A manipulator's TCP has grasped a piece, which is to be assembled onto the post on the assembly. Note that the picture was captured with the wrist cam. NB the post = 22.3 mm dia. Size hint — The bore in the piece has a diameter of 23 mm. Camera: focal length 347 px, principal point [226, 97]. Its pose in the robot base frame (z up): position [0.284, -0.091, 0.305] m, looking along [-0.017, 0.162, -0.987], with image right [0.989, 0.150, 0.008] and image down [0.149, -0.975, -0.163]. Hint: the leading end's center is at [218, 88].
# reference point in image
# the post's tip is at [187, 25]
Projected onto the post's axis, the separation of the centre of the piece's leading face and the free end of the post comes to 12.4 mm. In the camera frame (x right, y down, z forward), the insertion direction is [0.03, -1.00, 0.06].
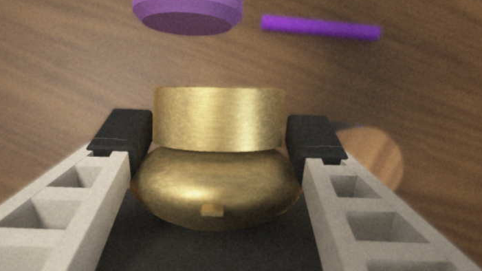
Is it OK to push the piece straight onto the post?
Not yet. Tilt the piece's rear end 3 degrees toward the camera, pivoting on its leading end. Move the piece 0.007 m left and 0.003 m toward the camera. Then push it straight on.

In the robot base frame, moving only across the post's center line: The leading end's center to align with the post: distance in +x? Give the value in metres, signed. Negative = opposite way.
-0.007

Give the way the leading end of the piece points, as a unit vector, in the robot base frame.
[-0.12, 0.98, 0.16]

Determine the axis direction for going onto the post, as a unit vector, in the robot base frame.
[-0.12, 0.99, 0.11]

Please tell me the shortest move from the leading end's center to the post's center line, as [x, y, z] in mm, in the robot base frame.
[-6.7, -1.2, 3.8]

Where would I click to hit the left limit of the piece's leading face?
[154, 86]

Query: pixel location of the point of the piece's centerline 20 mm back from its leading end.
[216, 181]

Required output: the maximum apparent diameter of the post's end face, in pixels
89

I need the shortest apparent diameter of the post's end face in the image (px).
23

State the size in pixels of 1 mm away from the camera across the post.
1.3

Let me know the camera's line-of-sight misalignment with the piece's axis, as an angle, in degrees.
88

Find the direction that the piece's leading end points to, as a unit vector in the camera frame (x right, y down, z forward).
[0.02, -1.00, 0.00]

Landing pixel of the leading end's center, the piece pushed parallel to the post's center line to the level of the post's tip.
[220, 31]

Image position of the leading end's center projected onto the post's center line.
[185, 85]

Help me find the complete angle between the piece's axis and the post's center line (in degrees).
3
